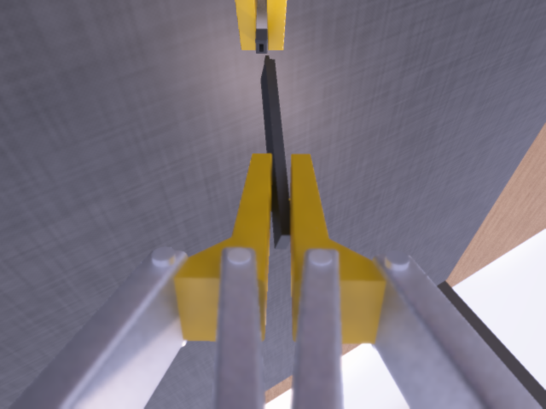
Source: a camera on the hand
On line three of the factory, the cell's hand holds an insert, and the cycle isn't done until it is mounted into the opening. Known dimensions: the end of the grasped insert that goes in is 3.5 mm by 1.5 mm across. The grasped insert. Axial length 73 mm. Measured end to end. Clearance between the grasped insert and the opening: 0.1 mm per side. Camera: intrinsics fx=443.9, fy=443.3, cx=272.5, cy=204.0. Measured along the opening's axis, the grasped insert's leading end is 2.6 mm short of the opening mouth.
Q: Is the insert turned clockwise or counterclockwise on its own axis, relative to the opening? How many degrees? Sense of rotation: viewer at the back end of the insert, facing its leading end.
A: Can't tell exactly from this view: probably between 26° clockwise and 6° counterclockwise. A closer look or another angle would help.

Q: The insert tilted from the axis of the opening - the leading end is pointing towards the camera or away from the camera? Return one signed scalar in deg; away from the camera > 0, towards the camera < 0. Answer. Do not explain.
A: 1

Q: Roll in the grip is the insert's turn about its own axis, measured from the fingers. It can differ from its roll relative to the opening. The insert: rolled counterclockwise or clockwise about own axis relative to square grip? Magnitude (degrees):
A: Unclear from this view: somewhere between 24° clockwise and 7° counterclockwise. I'd look again from closer, or from another side.

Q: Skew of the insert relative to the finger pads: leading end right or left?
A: left

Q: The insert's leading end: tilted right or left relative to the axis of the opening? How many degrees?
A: 5° left

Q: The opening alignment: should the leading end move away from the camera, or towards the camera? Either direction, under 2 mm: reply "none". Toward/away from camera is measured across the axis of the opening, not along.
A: towards

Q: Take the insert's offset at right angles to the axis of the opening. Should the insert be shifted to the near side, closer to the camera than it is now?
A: Yes

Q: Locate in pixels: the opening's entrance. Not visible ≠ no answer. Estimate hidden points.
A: (261, 47)

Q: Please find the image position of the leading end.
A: (266, 58)

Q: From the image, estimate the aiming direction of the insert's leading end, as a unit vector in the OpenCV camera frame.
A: [-0.08, -0.88, 0.46]

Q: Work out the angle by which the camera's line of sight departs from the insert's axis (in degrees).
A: 44

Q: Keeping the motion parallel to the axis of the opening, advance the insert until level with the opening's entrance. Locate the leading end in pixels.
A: (266, 53)

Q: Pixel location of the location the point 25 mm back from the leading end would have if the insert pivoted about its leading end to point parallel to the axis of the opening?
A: (264, 112)

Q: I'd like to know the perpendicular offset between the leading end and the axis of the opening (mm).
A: 3.3
